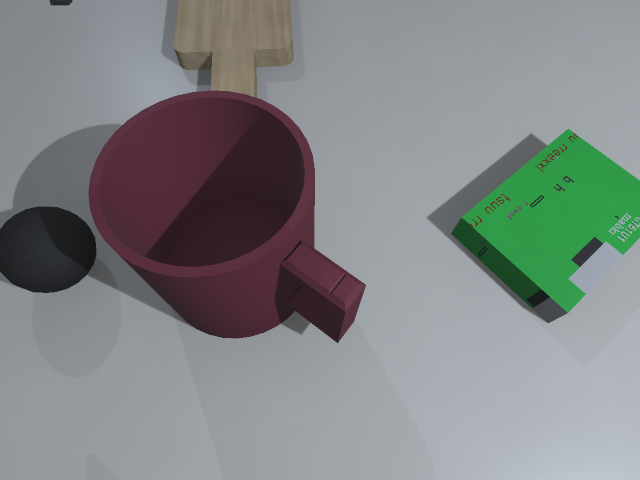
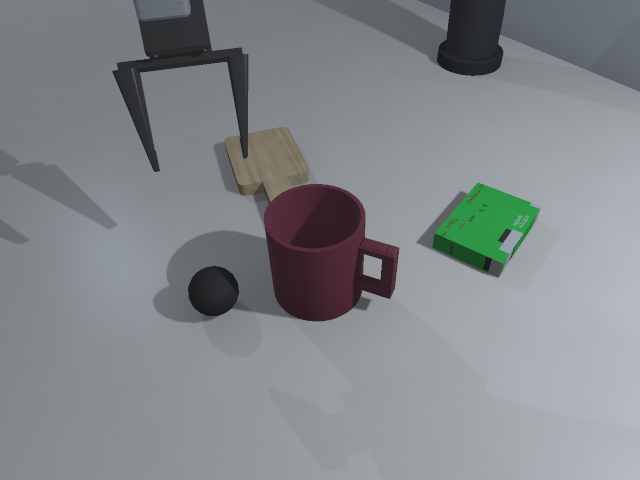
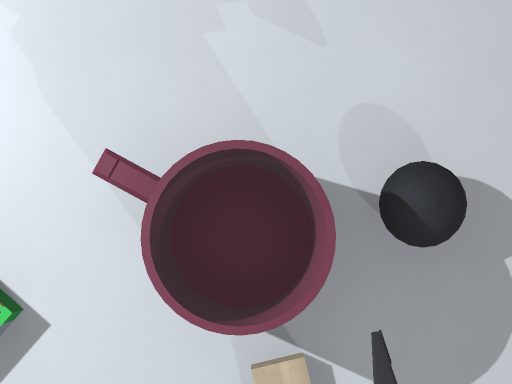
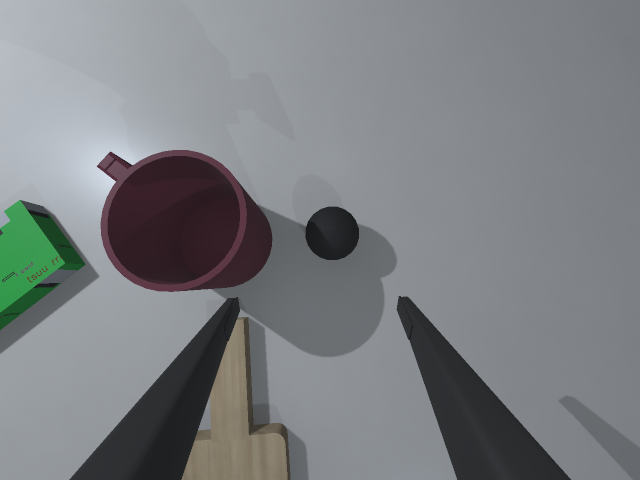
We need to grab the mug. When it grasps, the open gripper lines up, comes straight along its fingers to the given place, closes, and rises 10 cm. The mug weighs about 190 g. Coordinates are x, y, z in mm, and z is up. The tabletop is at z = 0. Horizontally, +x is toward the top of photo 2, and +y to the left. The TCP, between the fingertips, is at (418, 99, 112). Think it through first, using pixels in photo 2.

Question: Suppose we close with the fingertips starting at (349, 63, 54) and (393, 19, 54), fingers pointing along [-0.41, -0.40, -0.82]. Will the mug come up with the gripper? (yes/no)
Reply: Open fingertips: (250, 285) and (311, 241)
Their height above the table: 54 mm
Way in: clear.
The fingers overlap it by 34 mm from their tips.
Width at the pads: 7 mm
Once gripped, the pads press on it about 10° from head-on.
Weight: about 190 g
Center of mass: (323, 260)
The pads can hold that.
Answer: yes
